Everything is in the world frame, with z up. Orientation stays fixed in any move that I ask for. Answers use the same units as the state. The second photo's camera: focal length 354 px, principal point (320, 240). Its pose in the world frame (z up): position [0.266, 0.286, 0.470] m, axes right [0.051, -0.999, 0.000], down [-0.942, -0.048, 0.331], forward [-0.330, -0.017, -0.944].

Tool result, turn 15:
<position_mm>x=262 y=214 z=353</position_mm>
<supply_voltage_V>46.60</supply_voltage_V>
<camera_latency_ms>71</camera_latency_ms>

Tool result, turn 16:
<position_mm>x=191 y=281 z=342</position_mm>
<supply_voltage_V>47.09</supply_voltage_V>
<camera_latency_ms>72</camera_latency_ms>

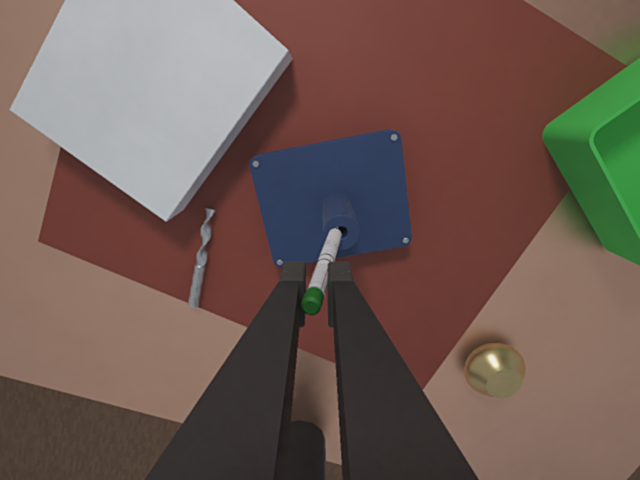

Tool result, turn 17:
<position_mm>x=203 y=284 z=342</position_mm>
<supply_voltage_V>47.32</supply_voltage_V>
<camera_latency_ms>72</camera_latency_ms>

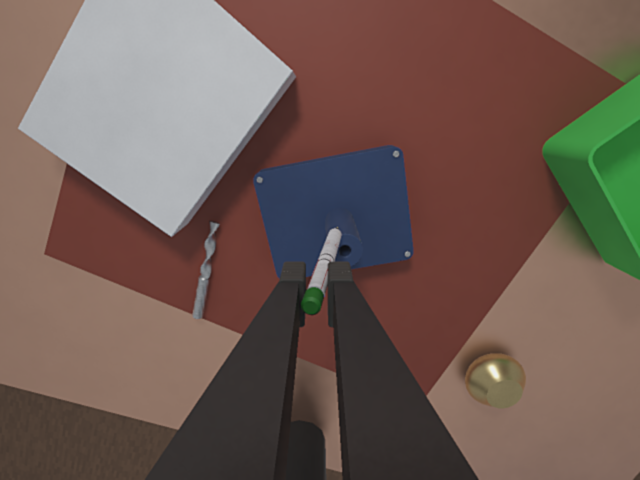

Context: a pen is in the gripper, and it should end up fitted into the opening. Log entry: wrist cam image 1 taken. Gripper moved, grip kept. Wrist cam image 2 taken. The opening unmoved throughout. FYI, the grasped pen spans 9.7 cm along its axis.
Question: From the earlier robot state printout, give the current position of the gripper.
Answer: x=203 y=284 z=342
